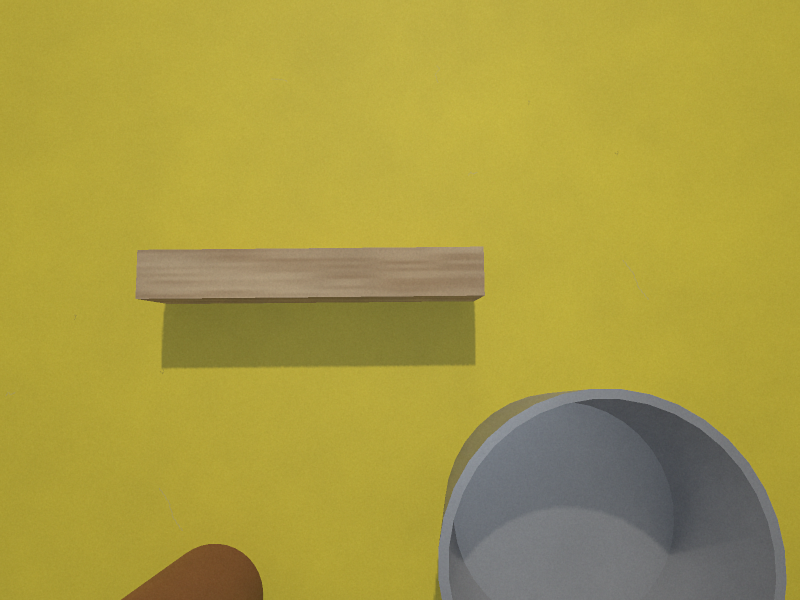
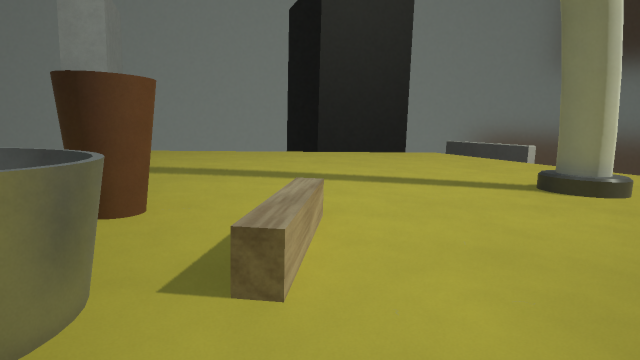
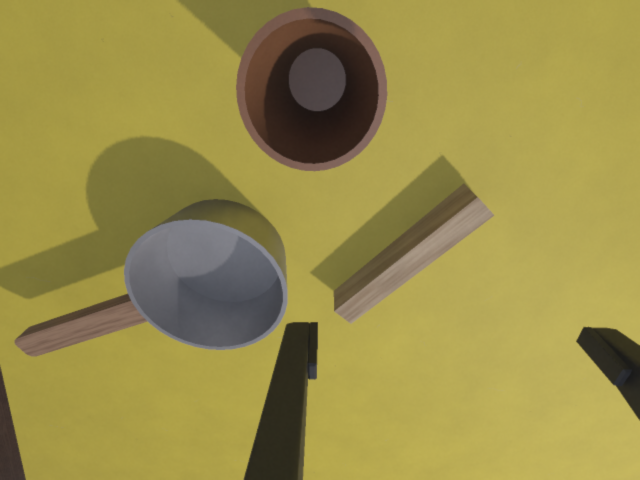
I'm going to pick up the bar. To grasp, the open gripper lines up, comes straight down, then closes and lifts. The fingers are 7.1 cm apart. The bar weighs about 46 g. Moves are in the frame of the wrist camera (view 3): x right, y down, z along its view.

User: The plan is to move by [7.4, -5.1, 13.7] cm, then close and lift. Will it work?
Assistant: No

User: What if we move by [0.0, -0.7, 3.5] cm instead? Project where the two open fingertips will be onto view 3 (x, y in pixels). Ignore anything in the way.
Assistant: [318, 285] and [506, 288]

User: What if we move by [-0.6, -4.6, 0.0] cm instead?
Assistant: [298, 162] and [558, 165]
